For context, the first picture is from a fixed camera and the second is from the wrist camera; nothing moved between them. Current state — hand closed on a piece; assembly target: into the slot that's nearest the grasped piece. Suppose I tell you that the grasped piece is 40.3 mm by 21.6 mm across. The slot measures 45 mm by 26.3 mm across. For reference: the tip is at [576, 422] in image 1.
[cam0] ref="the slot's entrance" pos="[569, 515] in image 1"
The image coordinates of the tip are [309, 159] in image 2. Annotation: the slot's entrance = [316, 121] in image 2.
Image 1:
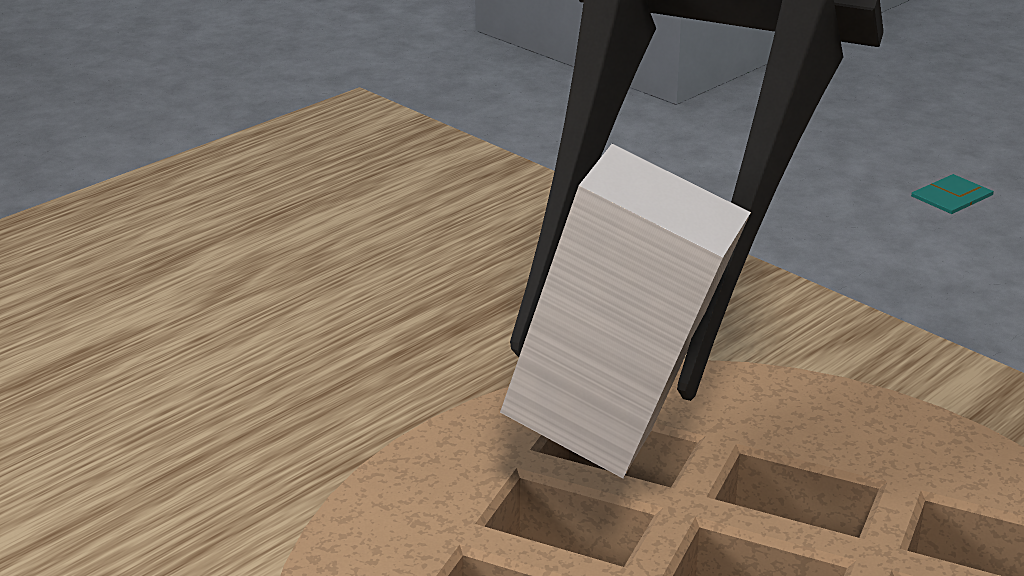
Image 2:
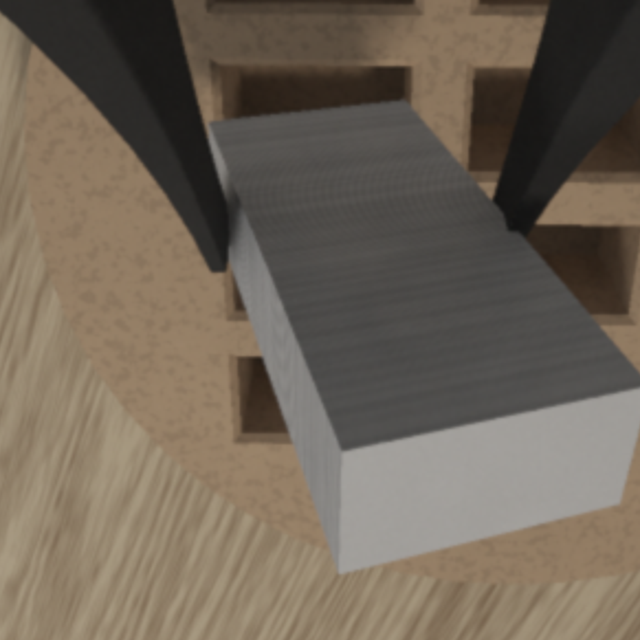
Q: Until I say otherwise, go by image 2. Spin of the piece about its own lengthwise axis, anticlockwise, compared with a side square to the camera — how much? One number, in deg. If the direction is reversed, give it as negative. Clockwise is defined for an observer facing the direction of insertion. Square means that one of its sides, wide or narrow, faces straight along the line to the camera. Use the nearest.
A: -26
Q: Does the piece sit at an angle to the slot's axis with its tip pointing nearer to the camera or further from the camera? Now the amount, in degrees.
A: Nearer, 4°
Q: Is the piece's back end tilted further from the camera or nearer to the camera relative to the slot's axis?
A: Further
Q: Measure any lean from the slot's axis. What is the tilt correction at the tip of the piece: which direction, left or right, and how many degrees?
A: Right, 19°
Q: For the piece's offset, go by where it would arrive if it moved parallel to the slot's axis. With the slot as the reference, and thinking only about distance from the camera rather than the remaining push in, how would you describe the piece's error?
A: Closer to the camera than the target
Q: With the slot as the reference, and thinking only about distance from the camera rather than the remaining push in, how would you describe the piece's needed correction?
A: Further from the camera
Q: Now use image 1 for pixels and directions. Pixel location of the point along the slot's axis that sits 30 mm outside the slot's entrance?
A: [571, 435]
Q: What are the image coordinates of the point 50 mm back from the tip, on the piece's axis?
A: [623, 304]
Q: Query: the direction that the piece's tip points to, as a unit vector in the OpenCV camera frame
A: [-0.23, 0.70, 0.68]
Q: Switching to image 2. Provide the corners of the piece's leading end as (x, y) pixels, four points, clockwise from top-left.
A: [207, 121], [405, 99], [400, 192], [214, 217]
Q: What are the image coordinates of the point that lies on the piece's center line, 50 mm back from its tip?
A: [391, 301]
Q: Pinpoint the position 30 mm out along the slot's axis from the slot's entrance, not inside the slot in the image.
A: [309, 170]
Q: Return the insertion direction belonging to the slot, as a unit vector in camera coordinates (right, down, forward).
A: [0.01, -0.44, 0.90]
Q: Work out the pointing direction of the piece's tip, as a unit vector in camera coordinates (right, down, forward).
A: [-0.30, -0.51, 0.81]
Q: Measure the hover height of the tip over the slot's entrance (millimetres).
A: 32.4 mm
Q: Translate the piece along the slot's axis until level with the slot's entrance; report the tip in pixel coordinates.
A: [316, 108]
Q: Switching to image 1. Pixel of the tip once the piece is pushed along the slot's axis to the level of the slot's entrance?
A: [574, 509]
